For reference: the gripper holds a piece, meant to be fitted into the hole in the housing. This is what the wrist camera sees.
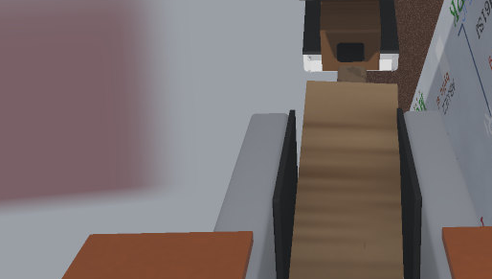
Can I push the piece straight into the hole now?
No. Tilt the piece's back end 2° right, pivoting on its tip. Turn it 2° counterclockwise, as seen from its back end. Shift the piece 3.1 mm away from the camera. Then slide it straight in.

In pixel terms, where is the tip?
(351, 75)

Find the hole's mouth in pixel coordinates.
(350, 52)

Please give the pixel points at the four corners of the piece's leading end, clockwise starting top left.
(337, 64), (366, 66), (365, 84), (337, 83)

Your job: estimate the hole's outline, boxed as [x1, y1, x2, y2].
[336, 42, 364, 62]

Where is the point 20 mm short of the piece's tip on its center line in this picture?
(348, 180)

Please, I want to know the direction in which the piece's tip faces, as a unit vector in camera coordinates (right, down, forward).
[0.01, -0.73, 0.68]

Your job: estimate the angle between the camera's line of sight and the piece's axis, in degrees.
49

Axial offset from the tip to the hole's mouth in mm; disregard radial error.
8.0 mm

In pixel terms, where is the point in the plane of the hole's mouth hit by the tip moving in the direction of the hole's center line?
(351, 40)

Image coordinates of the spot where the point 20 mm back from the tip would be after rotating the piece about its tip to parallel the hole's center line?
(354, 180)
